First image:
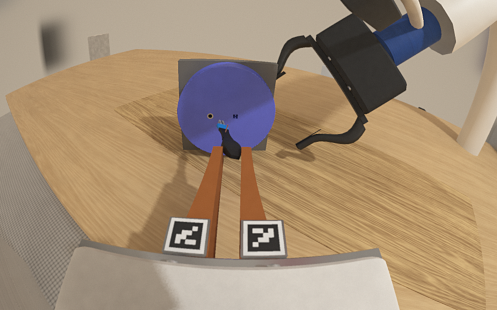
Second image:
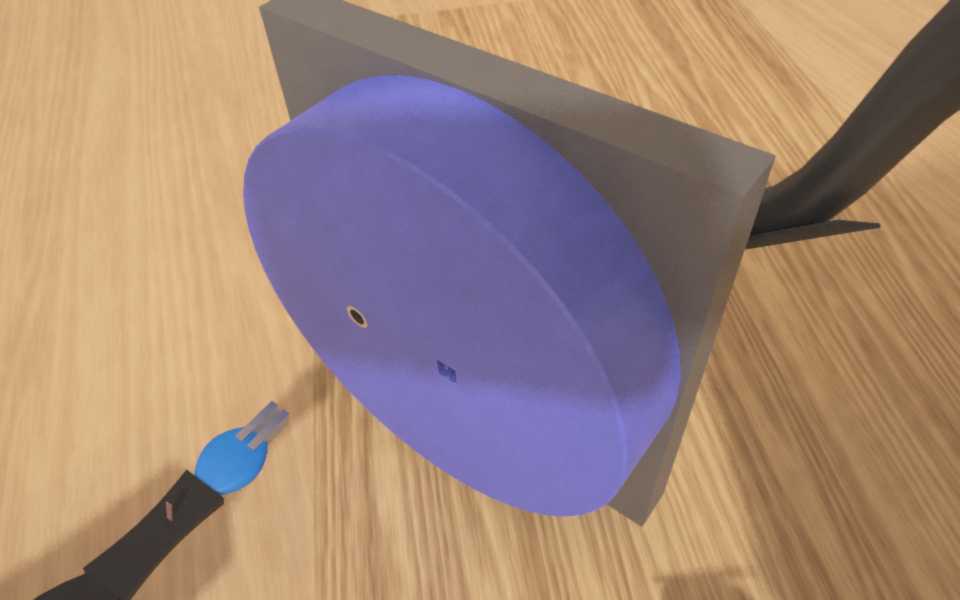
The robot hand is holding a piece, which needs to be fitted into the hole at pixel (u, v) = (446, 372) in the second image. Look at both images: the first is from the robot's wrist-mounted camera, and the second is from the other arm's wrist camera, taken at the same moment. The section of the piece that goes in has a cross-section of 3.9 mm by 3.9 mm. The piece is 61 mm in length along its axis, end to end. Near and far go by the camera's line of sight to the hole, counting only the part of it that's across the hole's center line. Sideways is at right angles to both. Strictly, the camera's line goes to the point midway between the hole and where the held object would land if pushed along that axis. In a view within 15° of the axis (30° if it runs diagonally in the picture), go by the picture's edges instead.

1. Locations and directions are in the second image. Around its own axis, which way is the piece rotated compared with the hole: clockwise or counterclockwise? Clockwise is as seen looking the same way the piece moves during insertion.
clockwise
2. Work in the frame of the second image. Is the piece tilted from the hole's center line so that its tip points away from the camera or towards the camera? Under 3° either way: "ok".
away
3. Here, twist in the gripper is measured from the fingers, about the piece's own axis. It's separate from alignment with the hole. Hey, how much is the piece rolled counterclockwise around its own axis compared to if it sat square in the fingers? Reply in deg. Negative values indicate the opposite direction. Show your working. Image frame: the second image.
Across its tip, its midline runs from [271, 406] to [288, 418]
Square in the fingers, that would run from [271, 408] to [288, 416]
So it's rolled about 19° clockwise
Final answer: -19
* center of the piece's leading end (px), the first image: [220, 122]
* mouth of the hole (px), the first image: [235, 116]
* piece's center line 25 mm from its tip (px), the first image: [225, 133]
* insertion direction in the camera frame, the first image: [-0.10, -0.58, 0.81]
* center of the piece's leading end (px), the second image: [280, 412]
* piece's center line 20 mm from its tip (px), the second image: [192, 499]
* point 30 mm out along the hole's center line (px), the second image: [335, 488]
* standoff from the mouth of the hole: 27.4 mm
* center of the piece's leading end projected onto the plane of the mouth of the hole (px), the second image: [387, 314]
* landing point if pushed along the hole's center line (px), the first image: [220, 109]
